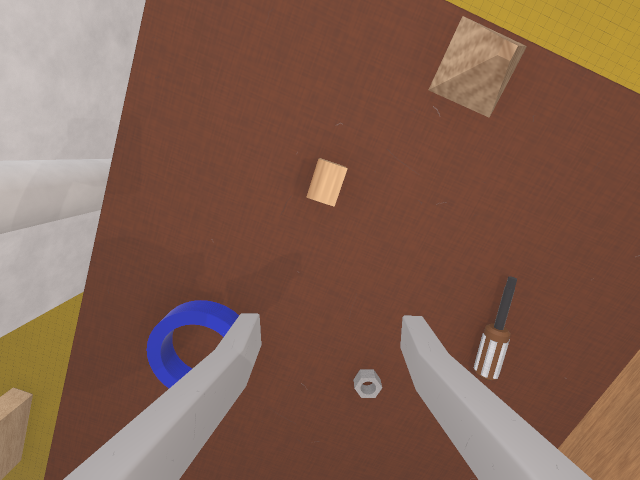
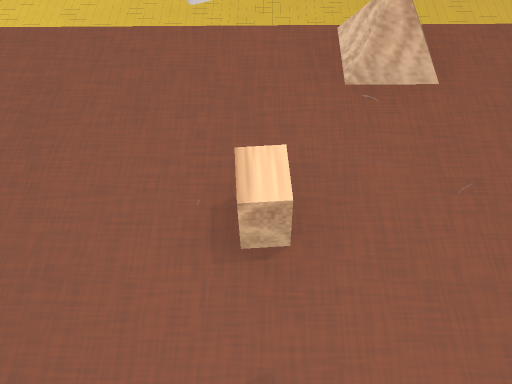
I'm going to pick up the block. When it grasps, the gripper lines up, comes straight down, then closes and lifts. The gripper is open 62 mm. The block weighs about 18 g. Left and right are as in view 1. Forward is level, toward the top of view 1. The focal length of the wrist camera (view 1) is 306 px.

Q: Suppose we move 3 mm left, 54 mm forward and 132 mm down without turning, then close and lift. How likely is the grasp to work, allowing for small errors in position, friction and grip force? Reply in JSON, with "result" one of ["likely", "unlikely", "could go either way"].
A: {"result": "could go either way"}
